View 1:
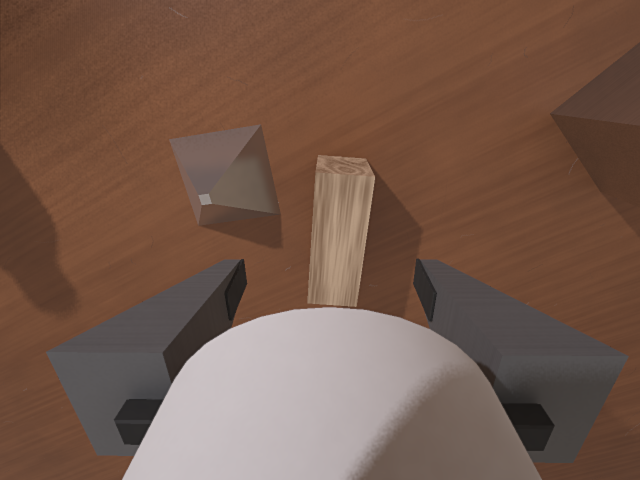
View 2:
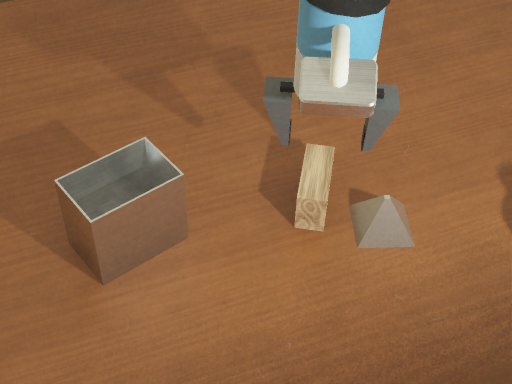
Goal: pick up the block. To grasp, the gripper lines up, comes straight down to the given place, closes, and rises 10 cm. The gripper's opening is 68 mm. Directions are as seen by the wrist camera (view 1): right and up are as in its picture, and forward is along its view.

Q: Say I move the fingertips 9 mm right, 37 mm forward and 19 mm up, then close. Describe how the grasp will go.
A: The fingers miss it, and close on air.
